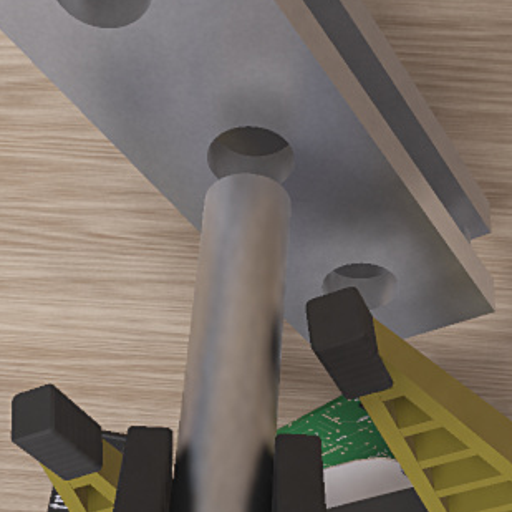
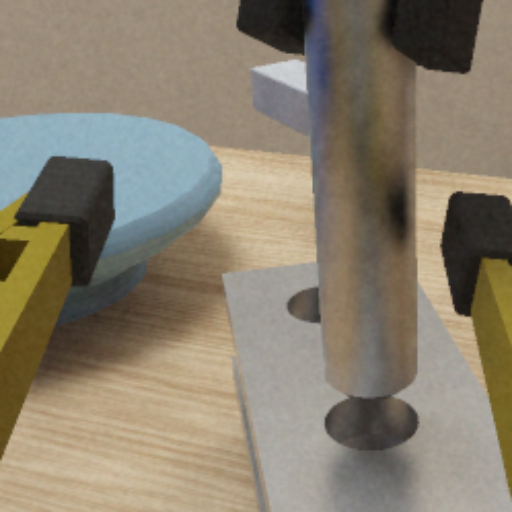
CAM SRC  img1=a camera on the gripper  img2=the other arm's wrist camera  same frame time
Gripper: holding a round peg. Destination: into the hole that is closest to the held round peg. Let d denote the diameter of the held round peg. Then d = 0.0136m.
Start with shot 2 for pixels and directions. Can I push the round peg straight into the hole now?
Yes. It's lined up and straight, so push it straight in.
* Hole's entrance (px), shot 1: (250, 159)
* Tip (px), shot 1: (248, 194)
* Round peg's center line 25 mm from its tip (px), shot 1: (237, 323)
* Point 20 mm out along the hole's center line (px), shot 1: (242, 257)
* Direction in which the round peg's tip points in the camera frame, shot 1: [0.08, -0.88, 0.47]
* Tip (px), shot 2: (370, 382)
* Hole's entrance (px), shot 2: (371, 421)
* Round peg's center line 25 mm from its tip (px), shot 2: (366, 226)
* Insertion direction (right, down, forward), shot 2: [0.03, 0.88, 0.47]
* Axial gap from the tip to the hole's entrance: 7.2 mm
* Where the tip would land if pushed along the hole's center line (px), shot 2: (372, 422)
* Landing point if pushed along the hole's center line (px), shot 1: (251, 160)
